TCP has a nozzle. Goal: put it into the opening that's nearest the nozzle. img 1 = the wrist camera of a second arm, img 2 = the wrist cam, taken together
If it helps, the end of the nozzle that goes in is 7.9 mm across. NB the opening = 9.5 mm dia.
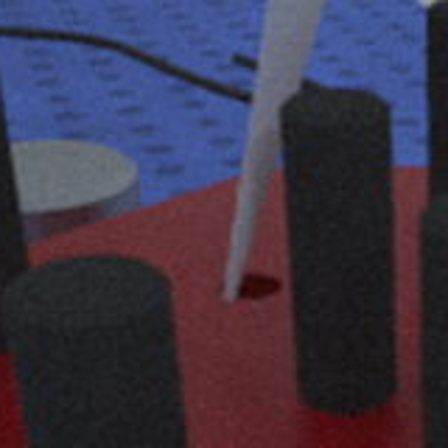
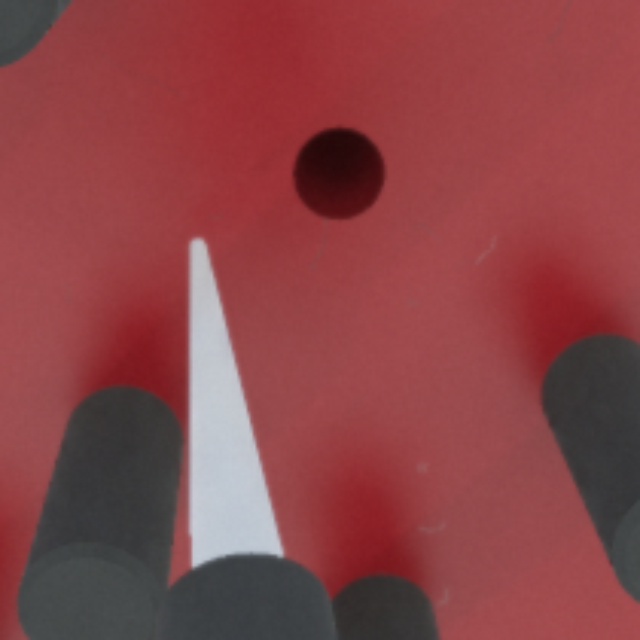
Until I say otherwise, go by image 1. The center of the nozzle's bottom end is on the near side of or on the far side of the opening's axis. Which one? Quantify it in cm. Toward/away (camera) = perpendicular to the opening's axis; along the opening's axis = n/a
near side, 1.5 cm
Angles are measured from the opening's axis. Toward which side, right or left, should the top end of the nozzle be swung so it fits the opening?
left
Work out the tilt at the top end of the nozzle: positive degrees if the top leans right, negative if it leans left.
+15°
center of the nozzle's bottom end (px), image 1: [228, 297]
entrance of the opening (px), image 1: [251, 286]
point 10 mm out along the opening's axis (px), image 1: [246, 226]
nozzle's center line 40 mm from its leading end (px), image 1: [290, 28]
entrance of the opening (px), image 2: [339, 174]
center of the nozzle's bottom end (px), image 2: [197, 245]
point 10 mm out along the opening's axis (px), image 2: [344, 198]
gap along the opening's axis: 0.6 cm
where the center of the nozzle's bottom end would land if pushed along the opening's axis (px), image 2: [199, 230]
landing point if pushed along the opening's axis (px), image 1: [231, 332]
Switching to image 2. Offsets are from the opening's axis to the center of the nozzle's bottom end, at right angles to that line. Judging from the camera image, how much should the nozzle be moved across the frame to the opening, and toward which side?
15 mm toward the right
